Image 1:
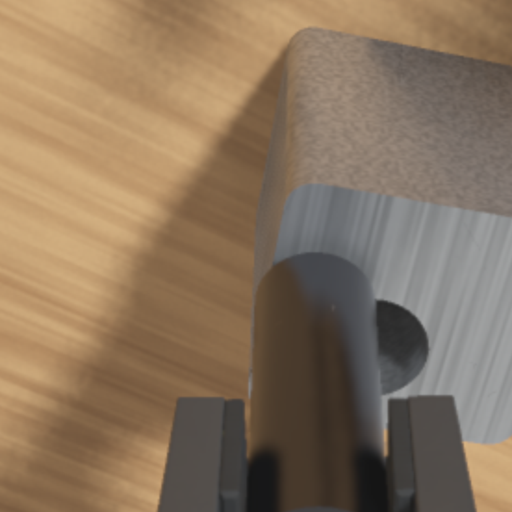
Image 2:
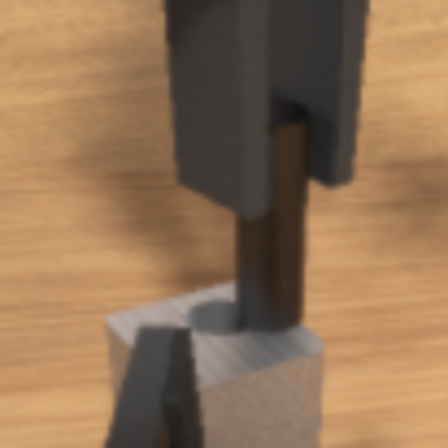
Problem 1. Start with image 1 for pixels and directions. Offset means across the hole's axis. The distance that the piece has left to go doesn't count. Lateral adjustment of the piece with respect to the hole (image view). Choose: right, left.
Right
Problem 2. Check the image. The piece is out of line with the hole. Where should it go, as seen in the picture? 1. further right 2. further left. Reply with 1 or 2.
1
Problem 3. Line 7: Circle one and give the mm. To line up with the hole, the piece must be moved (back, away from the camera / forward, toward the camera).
Back, away from the camera, 8.6 mm
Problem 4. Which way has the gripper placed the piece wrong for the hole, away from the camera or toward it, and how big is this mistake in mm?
Toward the camera, 8.6 mm.
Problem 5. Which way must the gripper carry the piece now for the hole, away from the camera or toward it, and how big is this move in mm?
Away from the camera, 8.6 mm.
